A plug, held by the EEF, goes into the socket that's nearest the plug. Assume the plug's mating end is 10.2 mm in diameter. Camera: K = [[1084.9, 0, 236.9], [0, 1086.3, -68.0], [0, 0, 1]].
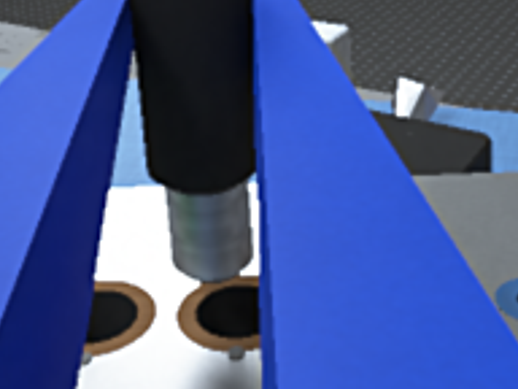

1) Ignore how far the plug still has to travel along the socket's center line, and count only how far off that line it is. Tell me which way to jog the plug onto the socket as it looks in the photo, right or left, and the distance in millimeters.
Right, 2.6 millimeters

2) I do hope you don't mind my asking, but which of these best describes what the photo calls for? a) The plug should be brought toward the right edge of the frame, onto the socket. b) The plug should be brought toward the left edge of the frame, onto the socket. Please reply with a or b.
a

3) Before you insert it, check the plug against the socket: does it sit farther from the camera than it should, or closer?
Farther

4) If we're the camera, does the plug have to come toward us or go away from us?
toward us
